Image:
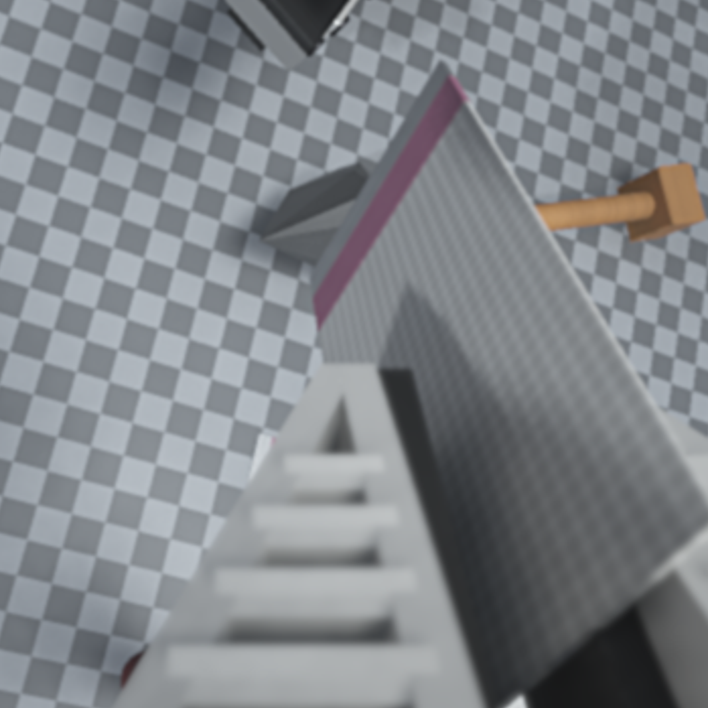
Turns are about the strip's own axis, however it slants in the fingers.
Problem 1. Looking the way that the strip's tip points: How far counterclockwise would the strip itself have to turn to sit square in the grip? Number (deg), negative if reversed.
25
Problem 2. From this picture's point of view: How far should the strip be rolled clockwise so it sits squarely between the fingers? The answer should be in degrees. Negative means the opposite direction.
-25
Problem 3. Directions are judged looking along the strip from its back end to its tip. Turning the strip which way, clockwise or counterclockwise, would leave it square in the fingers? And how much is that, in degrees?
25° counterclockwise
